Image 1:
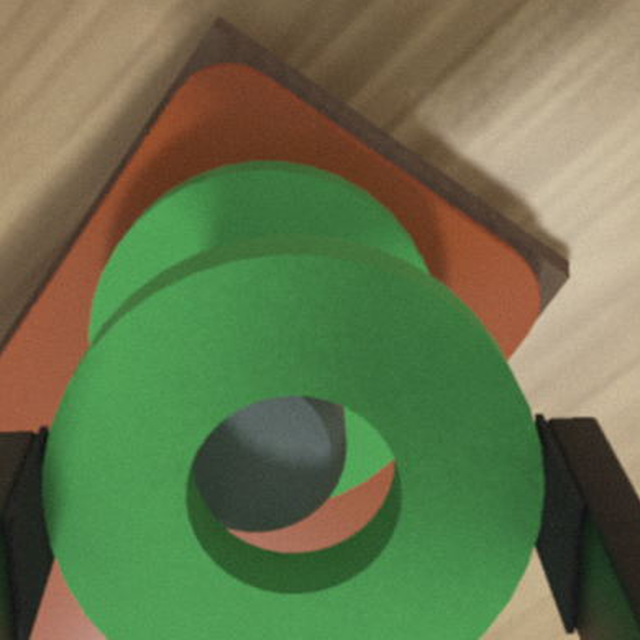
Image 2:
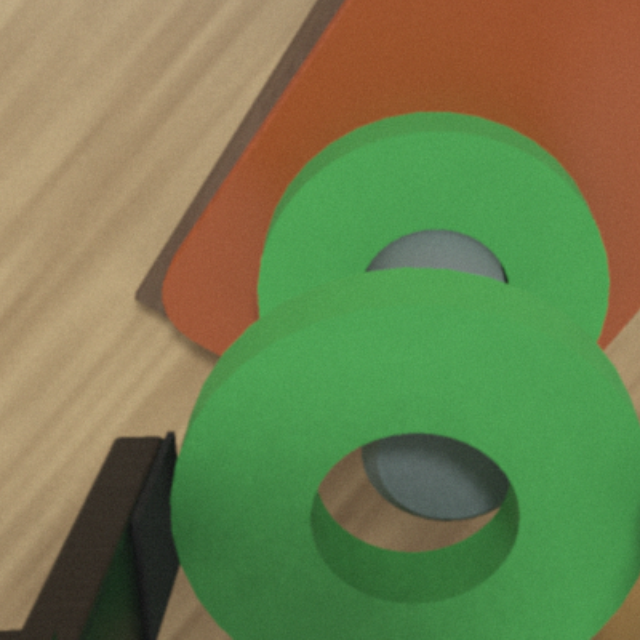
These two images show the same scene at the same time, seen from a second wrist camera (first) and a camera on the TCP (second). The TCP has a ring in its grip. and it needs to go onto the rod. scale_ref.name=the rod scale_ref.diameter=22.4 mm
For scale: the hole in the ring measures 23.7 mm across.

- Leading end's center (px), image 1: [293, 461]
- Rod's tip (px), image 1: [253, 454]
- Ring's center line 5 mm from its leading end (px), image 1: [293, 479]
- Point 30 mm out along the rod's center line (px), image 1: [239, 579]
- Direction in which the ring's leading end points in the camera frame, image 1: [-0.01, -0.25, 0.97]
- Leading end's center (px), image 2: [413, 472]
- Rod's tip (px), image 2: [452, 458]
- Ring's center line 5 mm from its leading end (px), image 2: [414, 497]
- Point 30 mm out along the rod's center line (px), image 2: [472, 636]
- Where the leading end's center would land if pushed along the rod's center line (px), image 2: [413, 460]
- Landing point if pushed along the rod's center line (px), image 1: [293, 452]

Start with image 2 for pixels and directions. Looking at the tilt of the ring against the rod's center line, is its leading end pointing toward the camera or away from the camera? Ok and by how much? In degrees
Away, 1°

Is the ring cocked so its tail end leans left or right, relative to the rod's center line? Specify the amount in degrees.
Left, 1°
